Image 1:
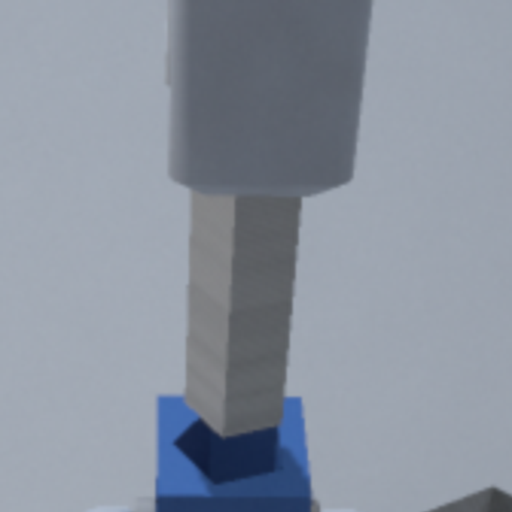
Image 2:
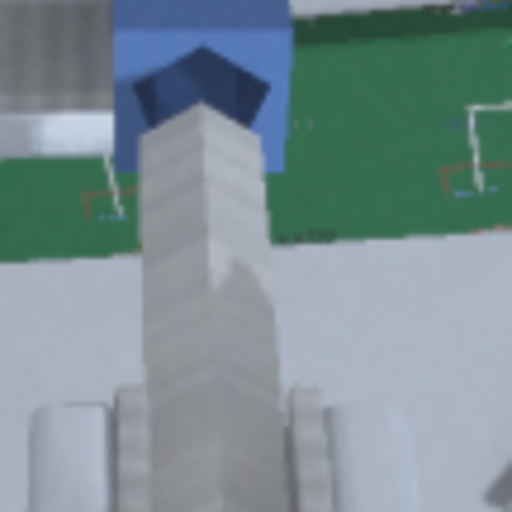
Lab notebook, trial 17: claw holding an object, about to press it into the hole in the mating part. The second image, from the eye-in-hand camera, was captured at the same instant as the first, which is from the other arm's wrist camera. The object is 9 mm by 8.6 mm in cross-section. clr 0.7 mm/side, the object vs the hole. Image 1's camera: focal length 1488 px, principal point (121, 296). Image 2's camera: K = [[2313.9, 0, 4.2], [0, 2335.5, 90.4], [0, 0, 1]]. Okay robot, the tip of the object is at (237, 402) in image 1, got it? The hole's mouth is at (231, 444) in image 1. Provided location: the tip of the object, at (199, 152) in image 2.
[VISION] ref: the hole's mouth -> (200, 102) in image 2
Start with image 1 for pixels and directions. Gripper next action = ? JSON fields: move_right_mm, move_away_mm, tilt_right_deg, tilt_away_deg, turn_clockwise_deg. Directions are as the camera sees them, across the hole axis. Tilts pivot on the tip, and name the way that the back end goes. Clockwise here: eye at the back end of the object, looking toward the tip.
{"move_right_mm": -0.3, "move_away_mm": 0.3, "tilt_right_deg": 0, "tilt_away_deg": 0, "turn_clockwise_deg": 0}
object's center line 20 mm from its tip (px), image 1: (248, 224)
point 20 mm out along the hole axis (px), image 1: (242, 275)
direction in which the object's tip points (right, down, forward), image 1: [0.00, 0.78, 0.63]
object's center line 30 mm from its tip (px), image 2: (214, 455)
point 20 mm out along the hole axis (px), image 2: (210, 285)
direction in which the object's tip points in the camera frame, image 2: [0.03, -0.63, 0.78]
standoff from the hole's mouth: 5.6 mm
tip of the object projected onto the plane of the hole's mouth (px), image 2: (196, 105)
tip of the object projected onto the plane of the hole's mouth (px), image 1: (234, 446)

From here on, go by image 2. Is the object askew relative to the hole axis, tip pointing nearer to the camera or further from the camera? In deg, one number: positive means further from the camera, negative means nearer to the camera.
0.0
